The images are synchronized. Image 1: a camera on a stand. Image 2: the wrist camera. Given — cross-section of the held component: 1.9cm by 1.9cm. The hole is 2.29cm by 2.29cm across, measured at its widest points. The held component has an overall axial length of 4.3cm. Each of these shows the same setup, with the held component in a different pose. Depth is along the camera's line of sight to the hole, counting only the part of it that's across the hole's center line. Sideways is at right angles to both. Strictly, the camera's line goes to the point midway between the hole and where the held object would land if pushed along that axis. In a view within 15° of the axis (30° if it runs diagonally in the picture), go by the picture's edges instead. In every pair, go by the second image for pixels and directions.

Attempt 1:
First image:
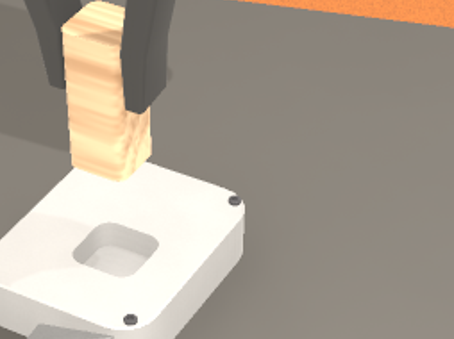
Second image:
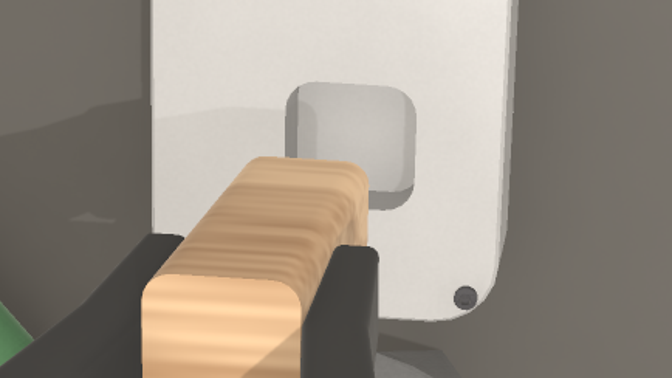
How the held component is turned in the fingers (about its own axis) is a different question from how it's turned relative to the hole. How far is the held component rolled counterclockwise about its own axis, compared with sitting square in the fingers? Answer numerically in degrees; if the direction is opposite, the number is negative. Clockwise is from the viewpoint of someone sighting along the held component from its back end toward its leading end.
0

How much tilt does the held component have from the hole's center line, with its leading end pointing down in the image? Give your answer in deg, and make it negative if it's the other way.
0

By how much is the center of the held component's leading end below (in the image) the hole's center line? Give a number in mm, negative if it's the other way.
0.0

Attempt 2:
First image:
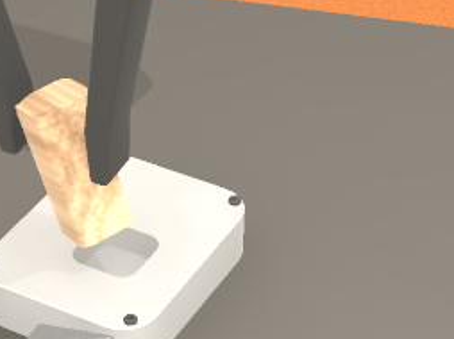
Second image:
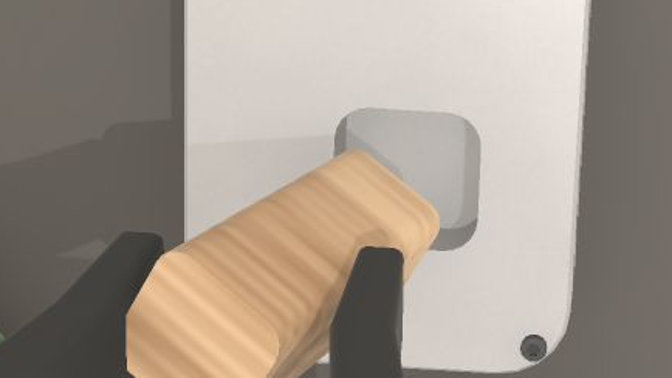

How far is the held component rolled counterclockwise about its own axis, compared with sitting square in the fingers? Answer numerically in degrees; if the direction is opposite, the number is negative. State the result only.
-30

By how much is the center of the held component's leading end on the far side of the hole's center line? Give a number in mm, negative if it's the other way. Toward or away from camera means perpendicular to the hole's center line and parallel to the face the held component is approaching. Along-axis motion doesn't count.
5.0

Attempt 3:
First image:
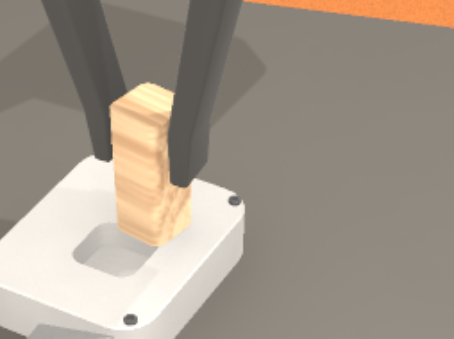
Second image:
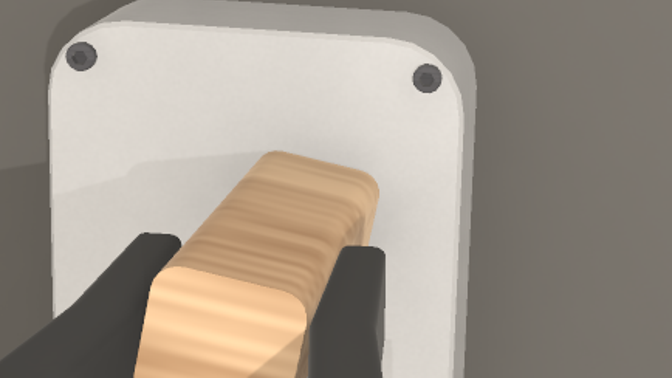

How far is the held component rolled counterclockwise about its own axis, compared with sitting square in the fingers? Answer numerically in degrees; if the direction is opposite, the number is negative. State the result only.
-10

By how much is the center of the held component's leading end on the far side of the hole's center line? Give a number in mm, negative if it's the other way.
-17.0

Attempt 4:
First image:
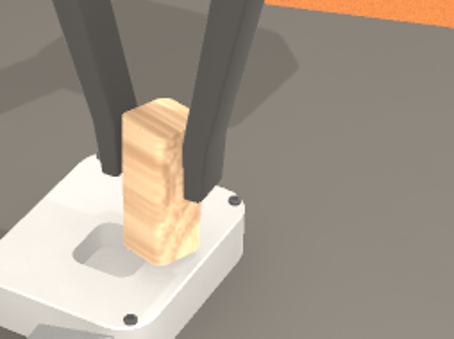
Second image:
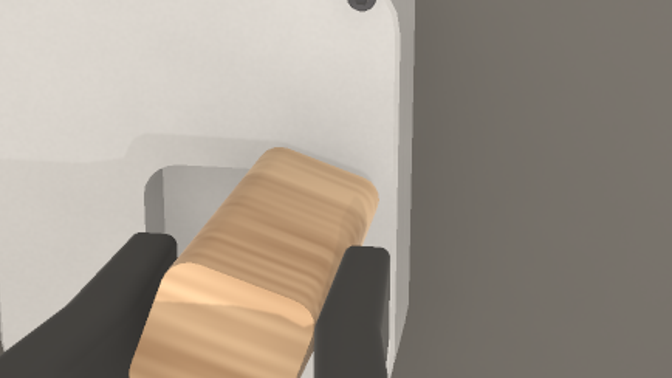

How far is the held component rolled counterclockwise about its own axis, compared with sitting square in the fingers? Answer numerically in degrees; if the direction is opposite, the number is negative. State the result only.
-19

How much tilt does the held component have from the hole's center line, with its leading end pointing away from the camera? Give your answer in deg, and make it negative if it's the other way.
4

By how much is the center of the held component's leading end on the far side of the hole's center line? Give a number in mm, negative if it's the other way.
-10.5

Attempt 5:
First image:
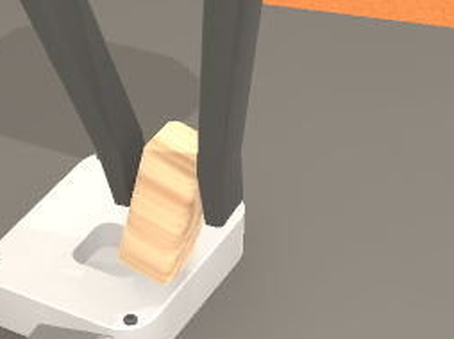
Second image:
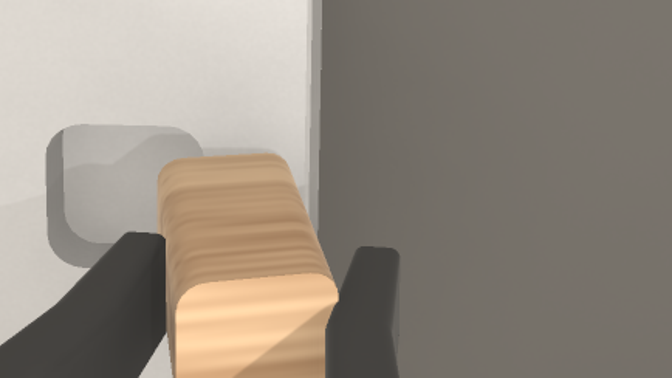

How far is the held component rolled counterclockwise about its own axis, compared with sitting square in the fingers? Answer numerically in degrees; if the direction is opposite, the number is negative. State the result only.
0

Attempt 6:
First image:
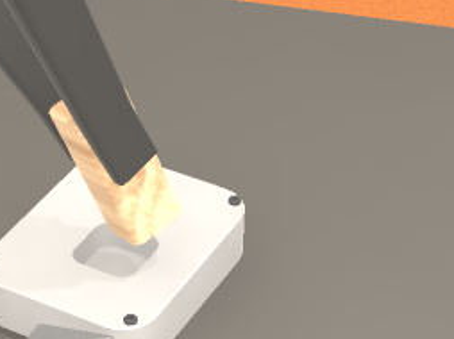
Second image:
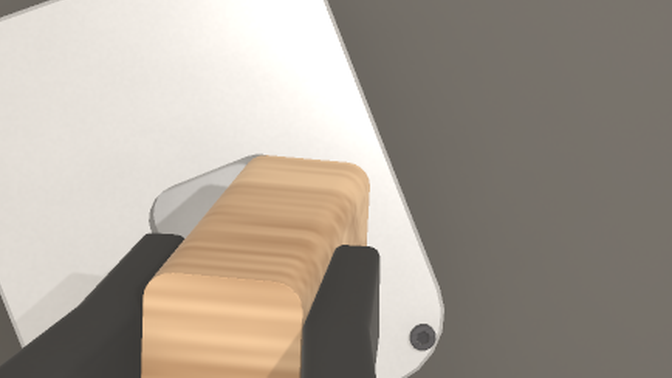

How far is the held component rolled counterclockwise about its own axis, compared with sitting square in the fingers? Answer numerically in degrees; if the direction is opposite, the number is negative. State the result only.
-2

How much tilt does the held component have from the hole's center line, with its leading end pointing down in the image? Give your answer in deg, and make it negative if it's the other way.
-16

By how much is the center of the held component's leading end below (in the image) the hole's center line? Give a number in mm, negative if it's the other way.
-4.3
